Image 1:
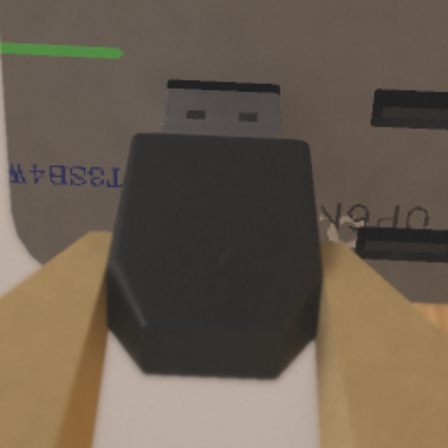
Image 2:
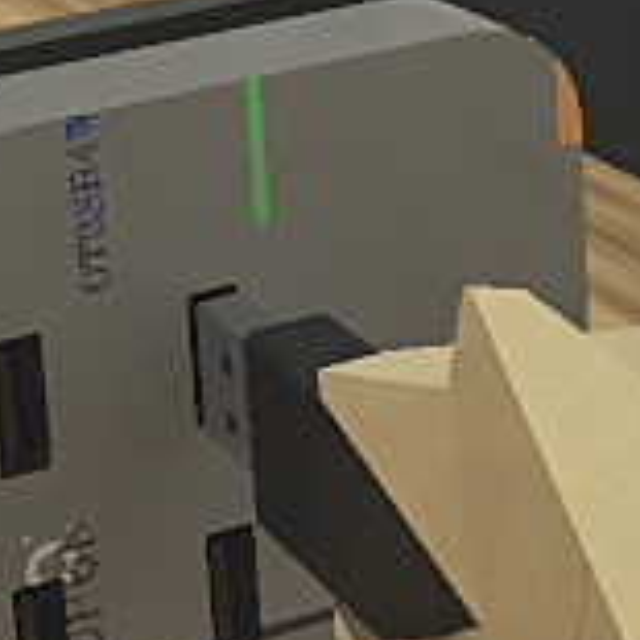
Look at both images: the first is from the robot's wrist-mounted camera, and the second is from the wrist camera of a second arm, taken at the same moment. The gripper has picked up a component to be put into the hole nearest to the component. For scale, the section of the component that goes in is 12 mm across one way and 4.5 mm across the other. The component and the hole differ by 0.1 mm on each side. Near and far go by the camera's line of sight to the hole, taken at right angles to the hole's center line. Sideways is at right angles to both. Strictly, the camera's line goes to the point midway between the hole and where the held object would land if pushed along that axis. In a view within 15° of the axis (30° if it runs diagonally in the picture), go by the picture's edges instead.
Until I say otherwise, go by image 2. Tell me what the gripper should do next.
It's lined up and straight, so slide it straight in.
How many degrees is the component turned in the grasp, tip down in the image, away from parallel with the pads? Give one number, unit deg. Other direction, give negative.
0
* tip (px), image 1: (222, 108)
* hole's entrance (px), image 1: (223, 100)
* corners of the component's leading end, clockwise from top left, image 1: (166, 87), (279, 92), (277, 128), (166, 123)
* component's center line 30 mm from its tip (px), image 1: (214, 287)
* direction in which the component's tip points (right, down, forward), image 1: [0.01, -0.45, 0.89]
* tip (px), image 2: (223, 362)
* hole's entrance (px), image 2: (216, 355)
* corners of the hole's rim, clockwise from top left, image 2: (186, 295), (236, 283), (246, 414), (197, 428)
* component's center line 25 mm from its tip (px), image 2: (372, 485)
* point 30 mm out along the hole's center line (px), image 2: (397, 505)
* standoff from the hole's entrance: 1.5 mm
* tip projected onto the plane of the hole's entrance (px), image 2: (215, 355)
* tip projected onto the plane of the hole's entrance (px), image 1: (222, 101)
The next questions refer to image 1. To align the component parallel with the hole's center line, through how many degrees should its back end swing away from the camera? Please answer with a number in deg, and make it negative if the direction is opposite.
0
